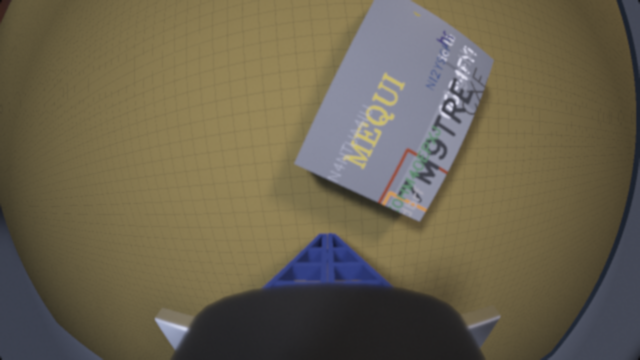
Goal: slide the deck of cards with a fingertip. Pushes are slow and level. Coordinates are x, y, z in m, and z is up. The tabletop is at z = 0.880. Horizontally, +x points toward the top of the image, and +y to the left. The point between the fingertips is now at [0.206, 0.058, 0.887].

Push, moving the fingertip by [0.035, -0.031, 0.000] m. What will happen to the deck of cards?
It slides, and turns counterclockwise by about 10° (seen from above).

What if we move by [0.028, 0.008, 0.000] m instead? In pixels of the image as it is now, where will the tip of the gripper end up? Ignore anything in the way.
[311, 188]
